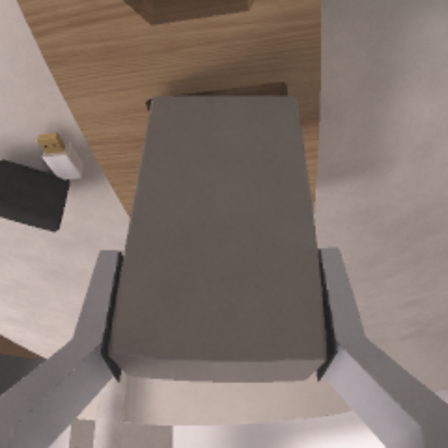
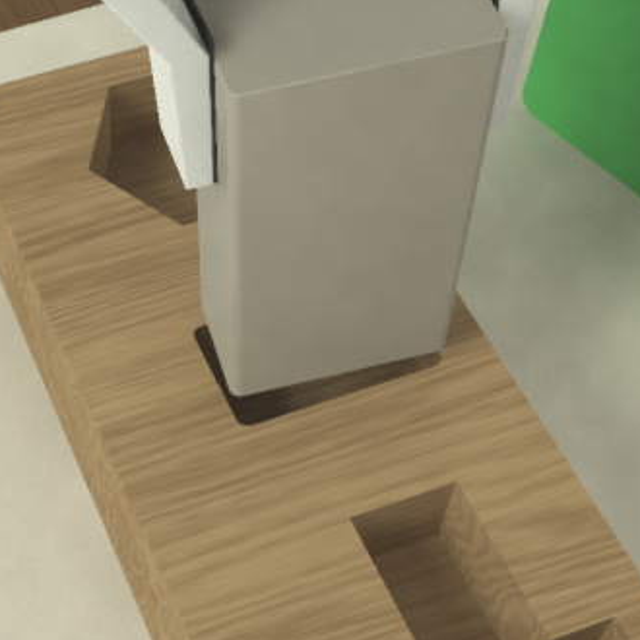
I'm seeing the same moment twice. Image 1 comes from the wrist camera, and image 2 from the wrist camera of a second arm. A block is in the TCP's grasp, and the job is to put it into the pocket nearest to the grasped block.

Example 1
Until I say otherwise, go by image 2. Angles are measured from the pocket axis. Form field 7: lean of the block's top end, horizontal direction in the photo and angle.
Left, 3.1°
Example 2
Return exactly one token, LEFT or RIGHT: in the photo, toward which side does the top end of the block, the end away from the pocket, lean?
LEFT
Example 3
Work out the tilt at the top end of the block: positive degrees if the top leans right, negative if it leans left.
-3.1°
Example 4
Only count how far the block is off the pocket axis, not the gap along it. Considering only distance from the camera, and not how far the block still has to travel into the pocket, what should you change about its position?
Move it closer to the camera
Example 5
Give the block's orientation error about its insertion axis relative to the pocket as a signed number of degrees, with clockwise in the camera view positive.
7.5°
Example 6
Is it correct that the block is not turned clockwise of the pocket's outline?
No
